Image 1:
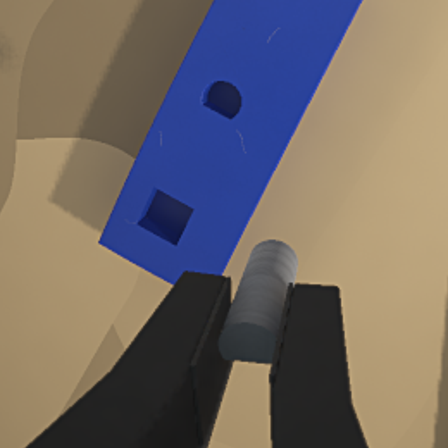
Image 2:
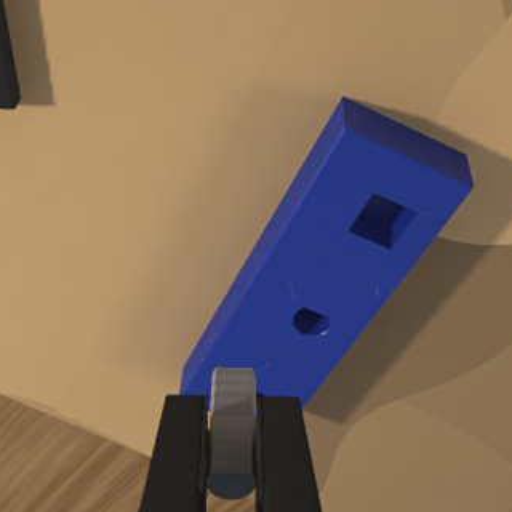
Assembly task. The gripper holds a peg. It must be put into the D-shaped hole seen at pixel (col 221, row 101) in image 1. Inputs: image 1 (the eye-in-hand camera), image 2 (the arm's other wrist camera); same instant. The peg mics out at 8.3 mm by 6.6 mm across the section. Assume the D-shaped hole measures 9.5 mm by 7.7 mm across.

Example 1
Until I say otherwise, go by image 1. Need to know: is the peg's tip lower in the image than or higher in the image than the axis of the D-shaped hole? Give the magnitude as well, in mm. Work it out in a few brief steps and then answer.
Tip at (273,261), D-shaped hole at (221,101)
Gap along the axis ≈ 43.0 mm
Pushed straight in, it lands at (287,198)
Its miss has a component of 96.3 px down in the image
Scale that way ≈ 4.14 px/mm
Offset = 96.3 / 4.14 = 23.3 mm
Answer: lower, 23.3 mm

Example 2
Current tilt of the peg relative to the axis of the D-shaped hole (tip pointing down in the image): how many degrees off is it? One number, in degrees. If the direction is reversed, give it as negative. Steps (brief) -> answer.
Tip at (273,261)
20 mm back along its center line: (257,319)
If it were straight, that would be at (263,309)
The difference has a component of 10.9 px down in the image
At about 6.15 px/mm, that's 10.9 / 6.15 = 1.8 mm
Its back end leans asin(1.8 / 20) = 5° that way, so its tip points up in the image
Answer: -5

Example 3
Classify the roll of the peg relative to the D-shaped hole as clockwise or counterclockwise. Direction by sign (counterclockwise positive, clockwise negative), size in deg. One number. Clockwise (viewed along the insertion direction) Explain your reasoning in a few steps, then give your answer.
Across its tip, its midline runs from (249,259) to (298,263)
Matched to the D-shaped hole, that would run from (251,250) to (295,271)
So it's rolled about 24° counterclockwise
Answer: 24
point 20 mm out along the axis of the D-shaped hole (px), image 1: (205,111)
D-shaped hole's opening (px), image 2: (312,321)
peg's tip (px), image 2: (233,377)
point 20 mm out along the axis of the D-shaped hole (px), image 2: (312,379)
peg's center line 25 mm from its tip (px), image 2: (231,471)
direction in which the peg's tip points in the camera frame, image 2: [0.02, -0.64, 0.77]
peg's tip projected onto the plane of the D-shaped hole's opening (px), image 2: (245,244)

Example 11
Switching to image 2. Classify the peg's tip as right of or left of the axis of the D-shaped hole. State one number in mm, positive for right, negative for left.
-16.3
